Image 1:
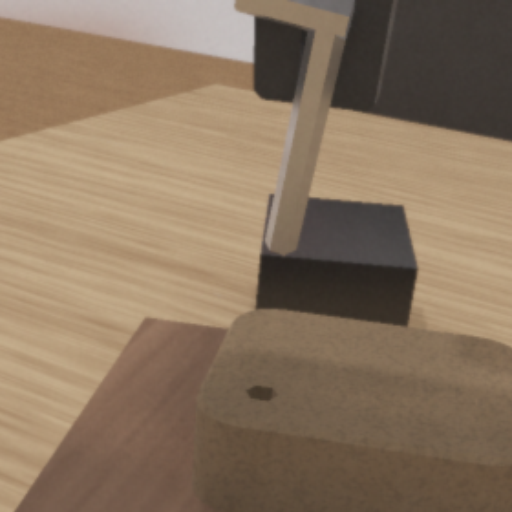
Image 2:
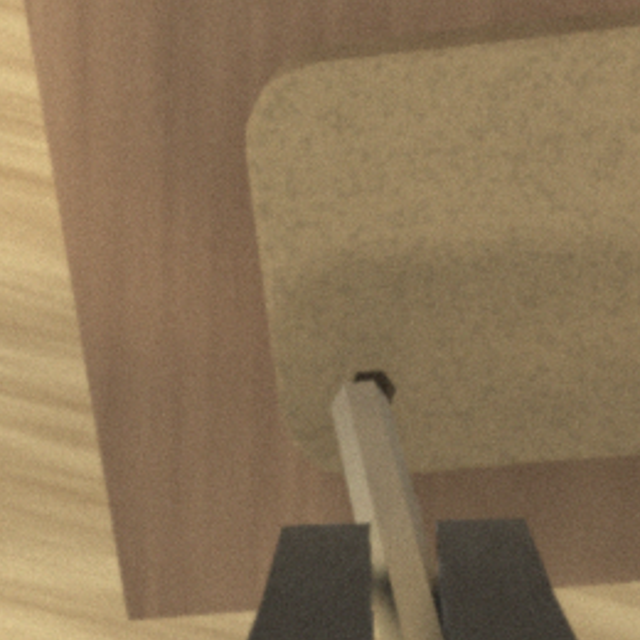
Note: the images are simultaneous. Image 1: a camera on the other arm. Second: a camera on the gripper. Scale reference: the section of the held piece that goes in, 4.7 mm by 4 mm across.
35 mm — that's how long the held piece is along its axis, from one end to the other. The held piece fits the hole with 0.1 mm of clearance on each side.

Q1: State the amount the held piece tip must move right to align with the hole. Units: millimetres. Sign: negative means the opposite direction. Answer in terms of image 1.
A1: -1
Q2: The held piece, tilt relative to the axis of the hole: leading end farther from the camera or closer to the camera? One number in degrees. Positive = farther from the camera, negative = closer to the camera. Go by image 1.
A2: 14
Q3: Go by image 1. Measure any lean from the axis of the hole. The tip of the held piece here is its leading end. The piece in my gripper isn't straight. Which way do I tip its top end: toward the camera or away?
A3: Away from the camera.
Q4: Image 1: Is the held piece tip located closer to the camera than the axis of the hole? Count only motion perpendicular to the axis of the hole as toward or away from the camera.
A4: No
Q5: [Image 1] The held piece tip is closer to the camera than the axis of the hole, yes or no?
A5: No
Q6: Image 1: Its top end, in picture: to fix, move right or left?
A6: left
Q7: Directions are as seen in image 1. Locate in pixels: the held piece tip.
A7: (280, 246)
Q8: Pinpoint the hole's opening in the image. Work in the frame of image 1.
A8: (261, 393)
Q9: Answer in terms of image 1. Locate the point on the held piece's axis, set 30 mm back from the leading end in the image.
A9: (326, 35)
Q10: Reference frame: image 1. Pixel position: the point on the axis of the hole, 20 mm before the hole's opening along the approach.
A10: (274, 263)
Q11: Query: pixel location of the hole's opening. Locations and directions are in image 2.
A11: (371, 391)
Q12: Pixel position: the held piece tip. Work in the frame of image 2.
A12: (359, 400)
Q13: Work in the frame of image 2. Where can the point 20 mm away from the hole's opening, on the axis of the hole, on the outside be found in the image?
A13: (372, 484)
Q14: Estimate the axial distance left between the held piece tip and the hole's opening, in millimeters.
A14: 20 mm
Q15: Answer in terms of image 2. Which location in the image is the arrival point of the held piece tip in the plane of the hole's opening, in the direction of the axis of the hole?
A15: (361, 321)
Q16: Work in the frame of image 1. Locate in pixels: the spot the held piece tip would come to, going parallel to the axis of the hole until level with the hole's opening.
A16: (267, 371)
